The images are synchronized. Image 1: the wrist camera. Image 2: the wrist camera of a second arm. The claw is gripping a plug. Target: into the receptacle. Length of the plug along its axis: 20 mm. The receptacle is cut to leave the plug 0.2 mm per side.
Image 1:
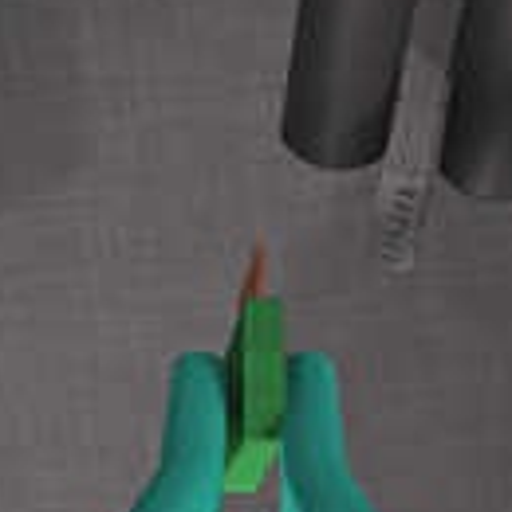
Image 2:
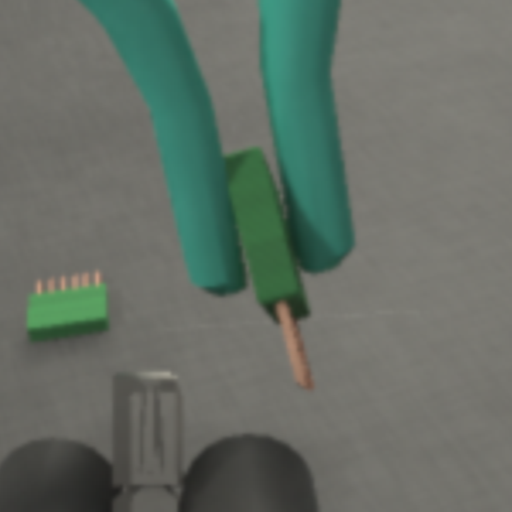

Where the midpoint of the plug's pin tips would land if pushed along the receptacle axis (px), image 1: [253, 261]

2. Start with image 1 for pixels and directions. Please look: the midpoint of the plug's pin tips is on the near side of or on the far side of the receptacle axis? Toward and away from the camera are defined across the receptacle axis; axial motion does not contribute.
Far side
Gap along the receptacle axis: 0.6 mm
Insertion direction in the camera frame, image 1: [0.21, -0.82, 0.53]
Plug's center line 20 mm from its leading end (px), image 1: [249, 467]
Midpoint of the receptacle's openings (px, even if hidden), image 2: [150, 382]

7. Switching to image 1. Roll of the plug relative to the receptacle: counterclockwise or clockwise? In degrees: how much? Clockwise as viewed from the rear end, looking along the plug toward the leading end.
Clockwise, 9°

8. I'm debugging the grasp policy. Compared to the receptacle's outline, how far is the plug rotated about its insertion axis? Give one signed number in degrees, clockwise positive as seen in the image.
9°

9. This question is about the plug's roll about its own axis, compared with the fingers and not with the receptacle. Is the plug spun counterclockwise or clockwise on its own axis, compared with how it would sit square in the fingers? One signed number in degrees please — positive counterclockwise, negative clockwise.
-9

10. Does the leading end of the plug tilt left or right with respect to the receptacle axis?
Left

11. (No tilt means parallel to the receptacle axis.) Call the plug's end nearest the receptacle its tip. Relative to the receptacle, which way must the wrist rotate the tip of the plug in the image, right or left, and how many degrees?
Right, 13 degrees
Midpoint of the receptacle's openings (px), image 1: [396, 229]
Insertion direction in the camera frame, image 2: [0.02, 0.98, -0.17]
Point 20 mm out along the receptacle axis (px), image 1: [356, 445]
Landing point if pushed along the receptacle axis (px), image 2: [306, 393]
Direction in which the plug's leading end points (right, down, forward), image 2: [0.24, 0.96, -0.17]
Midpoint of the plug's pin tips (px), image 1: [251, 267]
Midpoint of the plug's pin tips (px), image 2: [306, 386]
